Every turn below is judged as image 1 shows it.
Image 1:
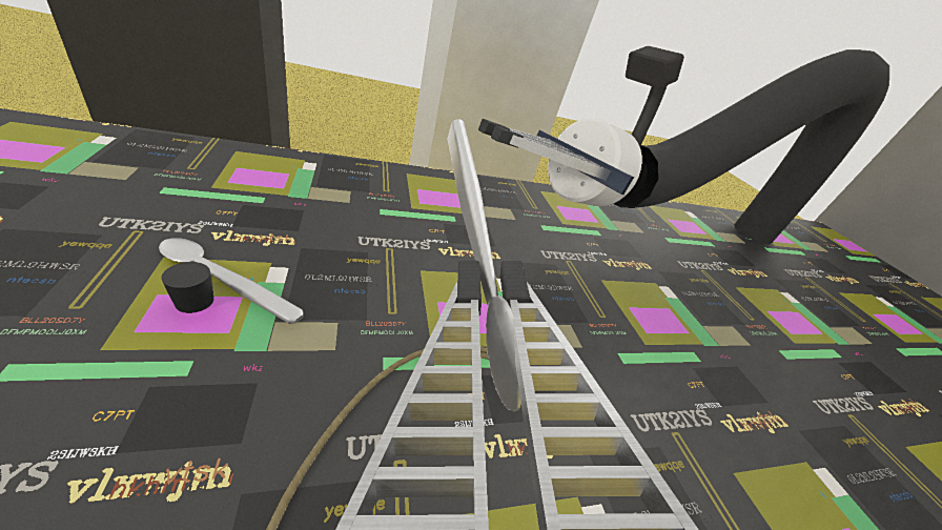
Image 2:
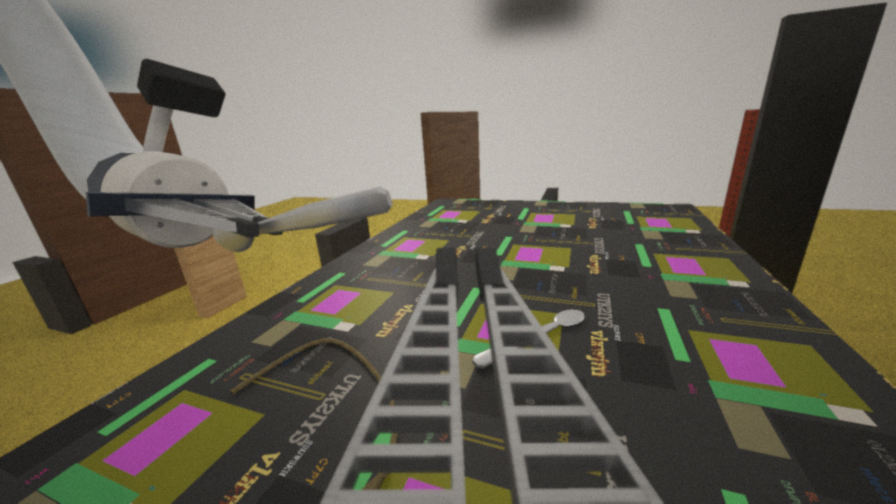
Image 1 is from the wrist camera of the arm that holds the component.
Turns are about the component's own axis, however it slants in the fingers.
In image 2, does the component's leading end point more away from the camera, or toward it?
Toward
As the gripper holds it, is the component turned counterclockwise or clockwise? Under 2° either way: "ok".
Clockwise
